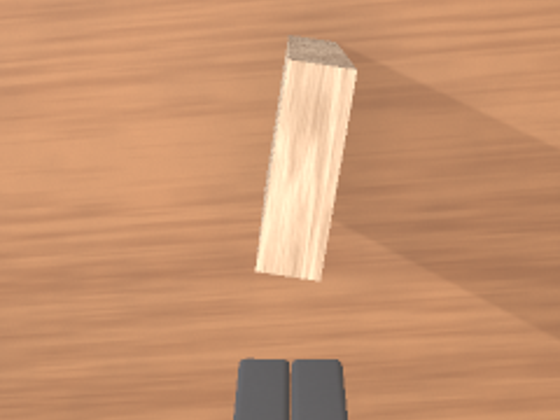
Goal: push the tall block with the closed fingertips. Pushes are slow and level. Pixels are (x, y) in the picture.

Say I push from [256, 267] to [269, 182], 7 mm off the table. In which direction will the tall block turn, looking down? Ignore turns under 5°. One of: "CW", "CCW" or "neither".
neither
